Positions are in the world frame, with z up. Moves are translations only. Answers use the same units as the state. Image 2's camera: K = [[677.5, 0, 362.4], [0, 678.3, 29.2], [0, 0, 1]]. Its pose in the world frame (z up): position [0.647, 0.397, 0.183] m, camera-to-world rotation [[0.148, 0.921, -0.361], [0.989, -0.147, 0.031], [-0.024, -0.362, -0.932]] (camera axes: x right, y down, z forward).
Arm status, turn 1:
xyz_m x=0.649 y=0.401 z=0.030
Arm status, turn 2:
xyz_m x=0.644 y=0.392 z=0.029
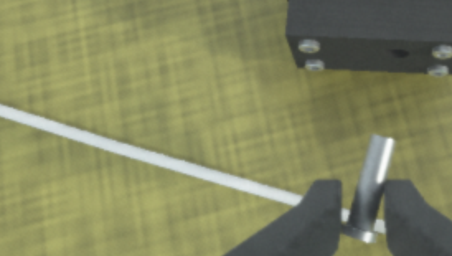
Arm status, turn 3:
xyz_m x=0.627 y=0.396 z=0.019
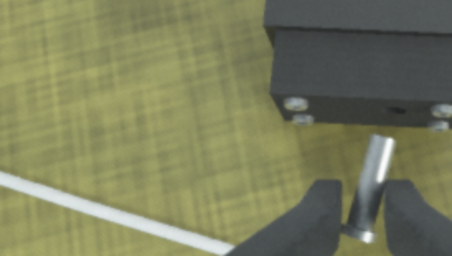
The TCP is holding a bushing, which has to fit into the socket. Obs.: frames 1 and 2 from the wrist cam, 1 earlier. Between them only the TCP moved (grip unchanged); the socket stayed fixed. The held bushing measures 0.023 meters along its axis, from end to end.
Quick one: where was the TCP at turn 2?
x=0.644 y=0.392 z=0.029
